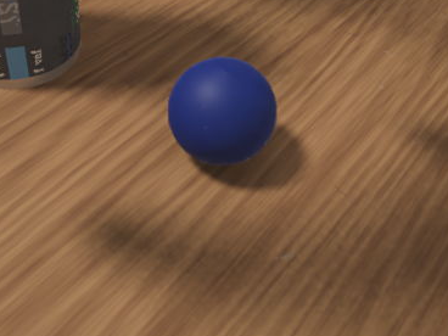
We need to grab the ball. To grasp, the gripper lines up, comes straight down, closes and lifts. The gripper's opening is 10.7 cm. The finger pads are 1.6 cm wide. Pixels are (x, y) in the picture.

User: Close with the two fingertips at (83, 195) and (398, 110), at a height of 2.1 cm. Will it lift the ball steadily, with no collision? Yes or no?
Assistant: No
